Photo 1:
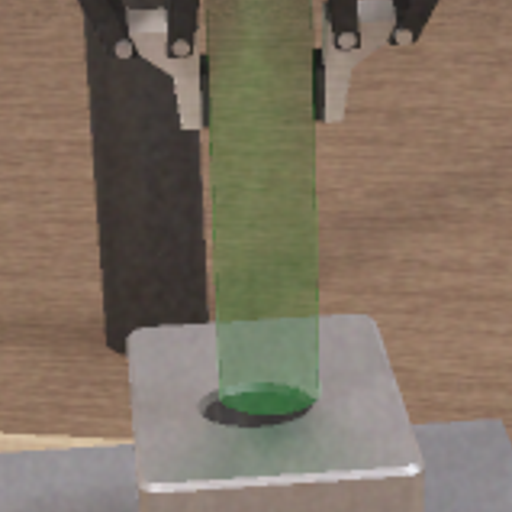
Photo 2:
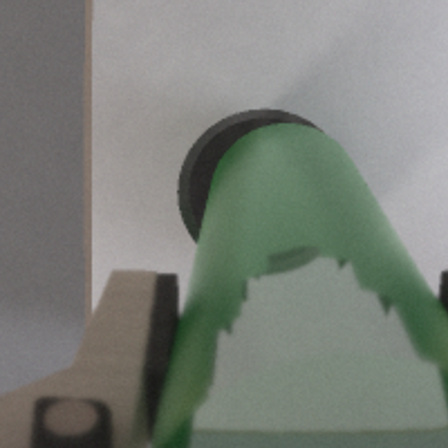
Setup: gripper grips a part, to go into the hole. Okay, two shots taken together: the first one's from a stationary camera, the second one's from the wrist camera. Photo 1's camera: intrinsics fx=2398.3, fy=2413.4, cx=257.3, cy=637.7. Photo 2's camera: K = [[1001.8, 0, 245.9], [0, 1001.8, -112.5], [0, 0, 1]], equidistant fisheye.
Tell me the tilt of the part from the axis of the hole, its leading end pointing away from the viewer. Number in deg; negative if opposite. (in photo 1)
-1.0

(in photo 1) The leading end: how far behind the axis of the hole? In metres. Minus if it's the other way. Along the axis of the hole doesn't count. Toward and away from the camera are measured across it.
0.000

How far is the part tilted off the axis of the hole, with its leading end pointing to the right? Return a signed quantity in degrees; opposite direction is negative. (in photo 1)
-0.8

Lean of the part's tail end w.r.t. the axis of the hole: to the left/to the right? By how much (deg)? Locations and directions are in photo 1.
0.8° right

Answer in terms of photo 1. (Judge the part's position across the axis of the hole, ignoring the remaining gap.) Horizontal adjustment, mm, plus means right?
-4 mm
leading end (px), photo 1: [269, 398]
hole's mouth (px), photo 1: [255, 404]
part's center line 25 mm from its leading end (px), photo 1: [267, 314]
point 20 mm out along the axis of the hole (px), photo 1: [252, 338]
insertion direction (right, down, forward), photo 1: [0.04, 0.88, 0.46]
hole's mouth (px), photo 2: [264, 193]
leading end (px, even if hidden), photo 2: [285, 196]
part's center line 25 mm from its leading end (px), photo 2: [290, 225]
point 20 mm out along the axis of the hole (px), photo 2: [263, 217]
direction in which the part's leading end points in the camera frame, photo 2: [0.01, 0.11, 0.99]
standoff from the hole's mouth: 0.002 m
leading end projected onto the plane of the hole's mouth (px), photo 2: [285, 194]
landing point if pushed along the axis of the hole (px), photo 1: [269, 403]
